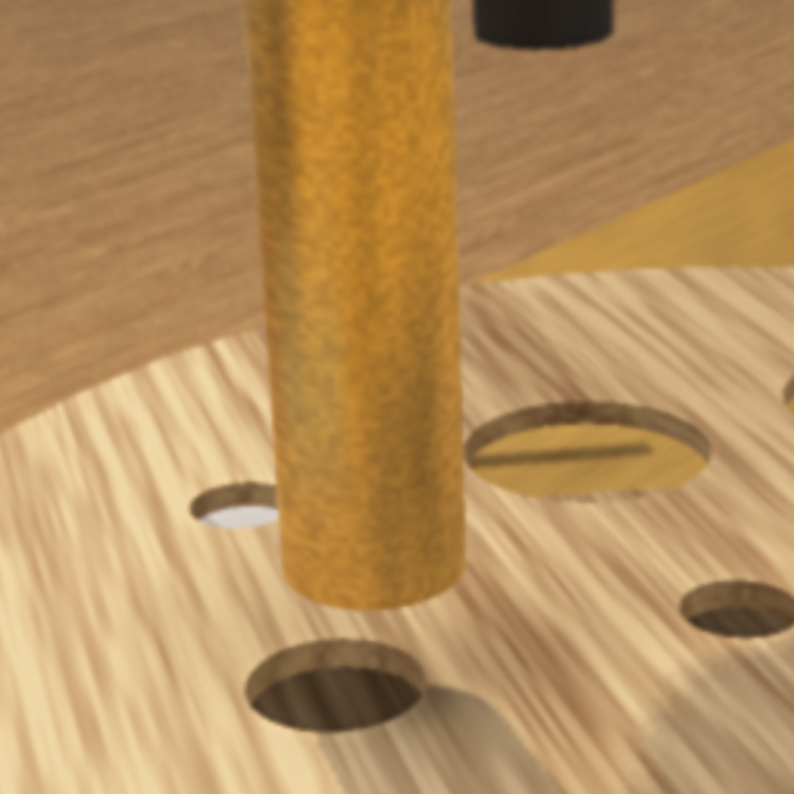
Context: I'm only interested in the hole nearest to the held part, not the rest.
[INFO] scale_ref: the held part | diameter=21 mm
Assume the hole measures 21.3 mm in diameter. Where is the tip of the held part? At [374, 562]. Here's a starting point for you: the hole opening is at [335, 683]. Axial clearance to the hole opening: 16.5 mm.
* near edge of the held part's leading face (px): [377, 610]
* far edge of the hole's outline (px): [333, 638]
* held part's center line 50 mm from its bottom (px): [354, 142]
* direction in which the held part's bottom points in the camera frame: [0.04, 0.92, 0.39]
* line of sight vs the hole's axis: 60°
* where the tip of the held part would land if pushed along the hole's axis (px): [380, 689]
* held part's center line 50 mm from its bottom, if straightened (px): [352, 135]
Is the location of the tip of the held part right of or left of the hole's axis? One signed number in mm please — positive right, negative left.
5.2
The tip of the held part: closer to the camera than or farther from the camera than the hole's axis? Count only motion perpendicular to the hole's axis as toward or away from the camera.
closer
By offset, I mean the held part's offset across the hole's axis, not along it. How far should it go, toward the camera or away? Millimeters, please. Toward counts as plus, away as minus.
-1.9 mm
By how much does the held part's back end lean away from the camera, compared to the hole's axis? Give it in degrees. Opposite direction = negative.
-3
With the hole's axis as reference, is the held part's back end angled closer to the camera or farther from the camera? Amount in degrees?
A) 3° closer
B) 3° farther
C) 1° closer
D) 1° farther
A
